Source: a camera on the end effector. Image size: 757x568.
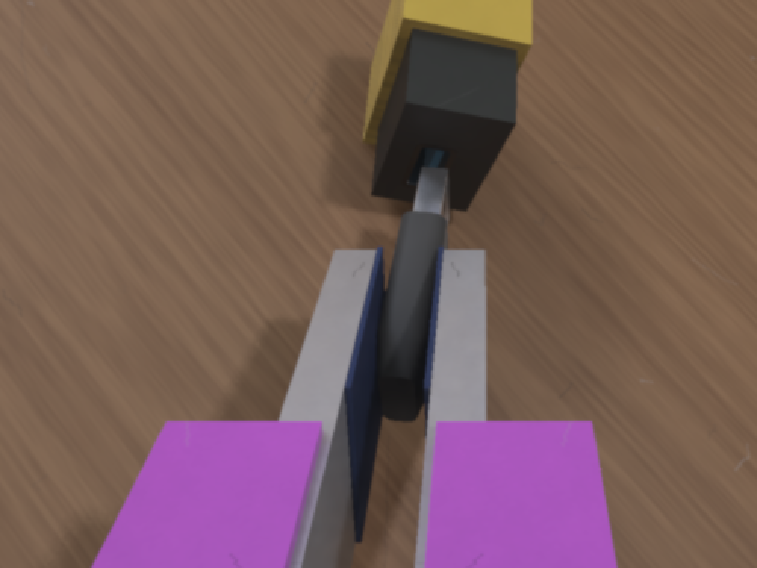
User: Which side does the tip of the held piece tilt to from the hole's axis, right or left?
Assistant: right
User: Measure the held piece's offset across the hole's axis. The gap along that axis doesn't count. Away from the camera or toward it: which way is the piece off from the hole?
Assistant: toward
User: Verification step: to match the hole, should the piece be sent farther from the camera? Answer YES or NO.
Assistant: YES
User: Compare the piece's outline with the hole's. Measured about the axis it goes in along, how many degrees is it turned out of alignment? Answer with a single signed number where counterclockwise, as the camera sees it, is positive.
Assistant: +16 degrees
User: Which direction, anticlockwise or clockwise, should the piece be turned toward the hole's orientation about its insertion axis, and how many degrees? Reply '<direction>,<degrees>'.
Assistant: clockwise,16
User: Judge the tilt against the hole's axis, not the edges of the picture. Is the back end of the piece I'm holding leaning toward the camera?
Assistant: Yes.
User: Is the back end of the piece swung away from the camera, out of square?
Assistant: No
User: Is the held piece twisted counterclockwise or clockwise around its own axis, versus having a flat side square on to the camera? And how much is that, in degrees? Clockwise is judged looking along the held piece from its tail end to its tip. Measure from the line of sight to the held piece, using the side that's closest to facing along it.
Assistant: counterclockwise, 8 deg
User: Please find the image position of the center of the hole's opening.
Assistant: (428, 168)
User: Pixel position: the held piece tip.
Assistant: (435, 191)
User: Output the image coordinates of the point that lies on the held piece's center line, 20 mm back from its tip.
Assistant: (418, 284)
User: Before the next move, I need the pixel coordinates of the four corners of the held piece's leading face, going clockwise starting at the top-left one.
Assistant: (421, 165), (448, 167), (449, 216), (423, 213)
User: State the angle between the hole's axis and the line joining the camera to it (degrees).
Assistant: 58 deg
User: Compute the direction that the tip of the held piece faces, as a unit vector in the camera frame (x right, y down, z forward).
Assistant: [0.09, -0.71, 0.69]
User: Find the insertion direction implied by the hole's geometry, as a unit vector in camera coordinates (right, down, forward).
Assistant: [0.03, -0.85, 0.53]
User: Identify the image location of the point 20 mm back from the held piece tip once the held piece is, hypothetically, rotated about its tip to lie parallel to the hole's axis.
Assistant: (429, 299)
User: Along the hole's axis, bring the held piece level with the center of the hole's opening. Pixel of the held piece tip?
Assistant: (437, 165)
